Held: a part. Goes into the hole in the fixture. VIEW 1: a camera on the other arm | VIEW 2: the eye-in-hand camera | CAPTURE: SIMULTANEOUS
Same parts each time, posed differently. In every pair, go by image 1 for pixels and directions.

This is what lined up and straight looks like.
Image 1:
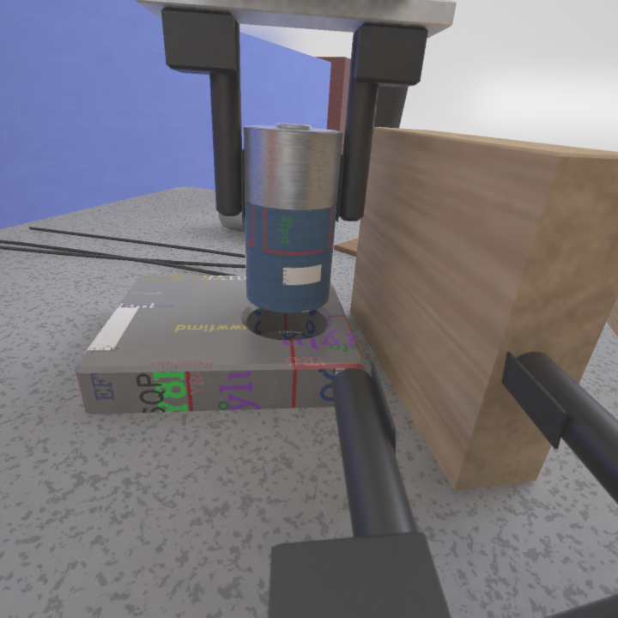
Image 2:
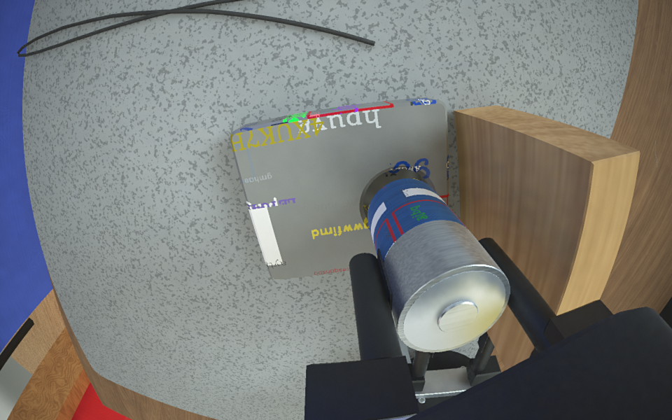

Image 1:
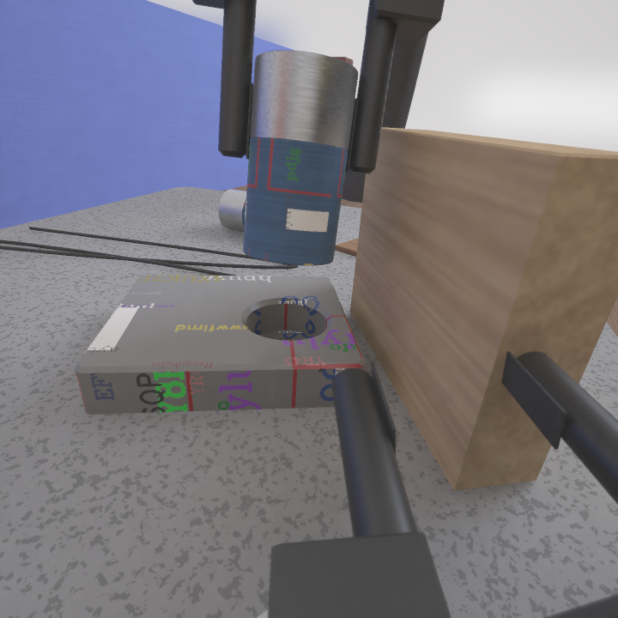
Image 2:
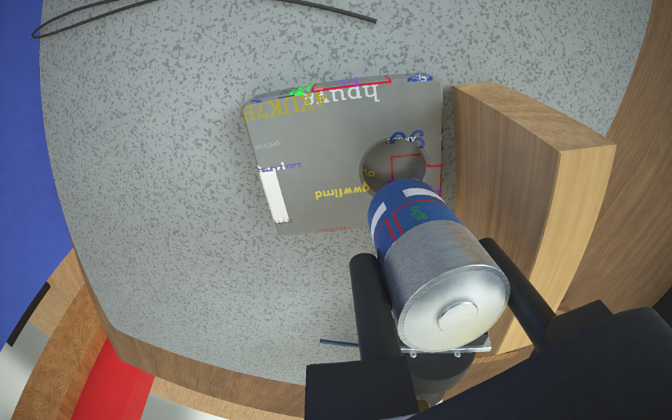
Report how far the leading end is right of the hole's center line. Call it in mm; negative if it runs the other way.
-0.3

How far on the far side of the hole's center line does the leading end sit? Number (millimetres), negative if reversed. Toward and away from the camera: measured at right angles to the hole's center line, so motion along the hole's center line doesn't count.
-6.5

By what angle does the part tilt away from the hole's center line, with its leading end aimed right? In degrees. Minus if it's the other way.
-4

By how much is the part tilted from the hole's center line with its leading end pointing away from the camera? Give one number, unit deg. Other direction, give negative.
-8

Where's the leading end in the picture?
(288, 255)

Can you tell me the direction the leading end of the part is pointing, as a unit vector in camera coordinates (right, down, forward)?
[-0.11, 0.95, 0.31]

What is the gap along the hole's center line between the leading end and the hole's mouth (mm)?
28.6 mm

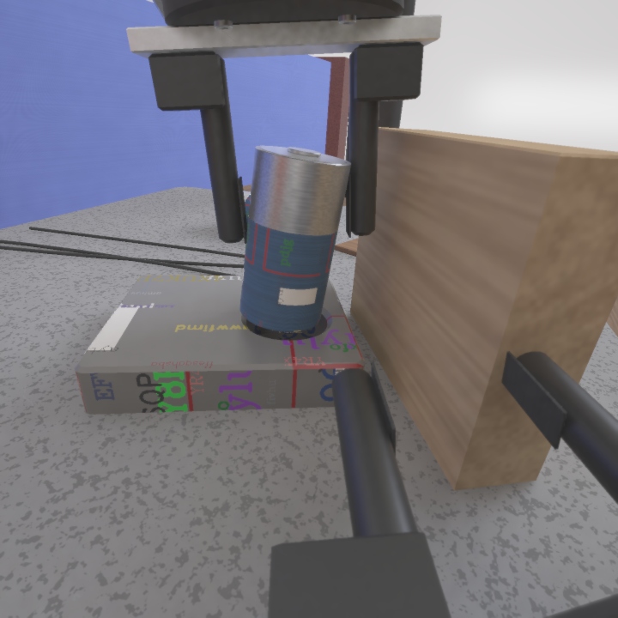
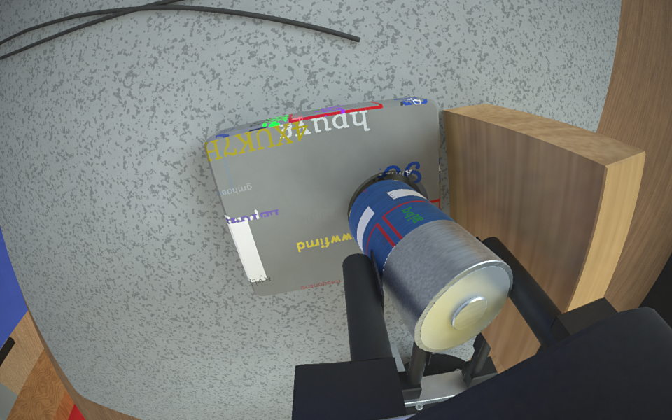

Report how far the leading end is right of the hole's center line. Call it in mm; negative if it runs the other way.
-2.8

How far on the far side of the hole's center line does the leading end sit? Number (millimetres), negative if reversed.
-0.5

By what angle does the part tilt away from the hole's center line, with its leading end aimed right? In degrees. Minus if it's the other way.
-6

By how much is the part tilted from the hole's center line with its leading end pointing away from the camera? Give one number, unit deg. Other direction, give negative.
0

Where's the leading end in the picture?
(280, 311)

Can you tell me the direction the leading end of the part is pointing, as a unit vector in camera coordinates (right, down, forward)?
[-0.16, 0.88, 0.44]

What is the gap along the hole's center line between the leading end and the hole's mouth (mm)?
2.5 mm
